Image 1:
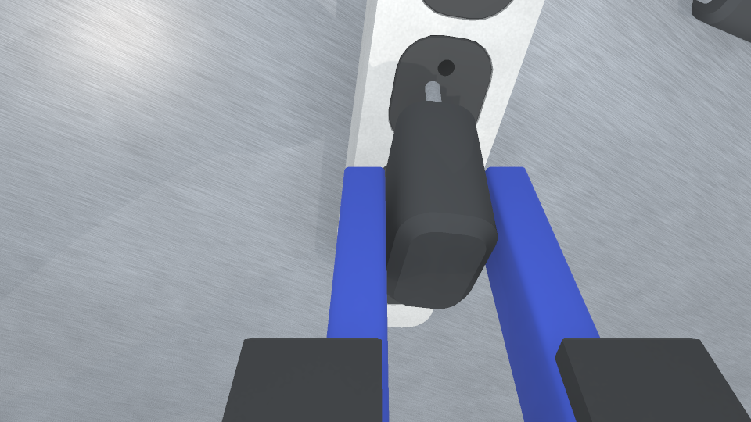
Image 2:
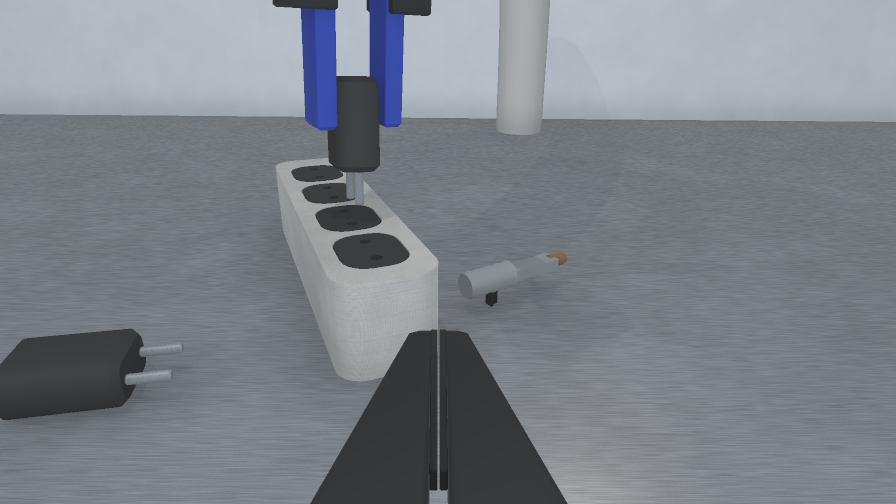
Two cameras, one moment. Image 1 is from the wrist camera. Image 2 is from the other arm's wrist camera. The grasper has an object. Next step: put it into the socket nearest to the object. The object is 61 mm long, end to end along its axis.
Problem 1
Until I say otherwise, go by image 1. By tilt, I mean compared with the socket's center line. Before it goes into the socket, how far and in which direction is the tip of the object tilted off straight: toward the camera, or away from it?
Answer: 5° toward the camera
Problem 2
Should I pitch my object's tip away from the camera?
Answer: Yes.
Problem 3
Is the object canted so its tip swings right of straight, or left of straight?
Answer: Right
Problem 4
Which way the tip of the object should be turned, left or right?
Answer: It should be turned to the left.
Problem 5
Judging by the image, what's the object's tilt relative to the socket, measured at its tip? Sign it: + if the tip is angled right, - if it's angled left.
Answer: 6°
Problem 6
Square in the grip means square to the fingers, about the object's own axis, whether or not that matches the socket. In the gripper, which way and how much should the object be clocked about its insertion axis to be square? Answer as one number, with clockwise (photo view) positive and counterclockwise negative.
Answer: -9°
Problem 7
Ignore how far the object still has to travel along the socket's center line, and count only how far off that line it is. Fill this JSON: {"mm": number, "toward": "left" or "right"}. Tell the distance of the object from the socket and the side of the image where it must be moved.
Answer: {"mm": 6, "toward": "right"}
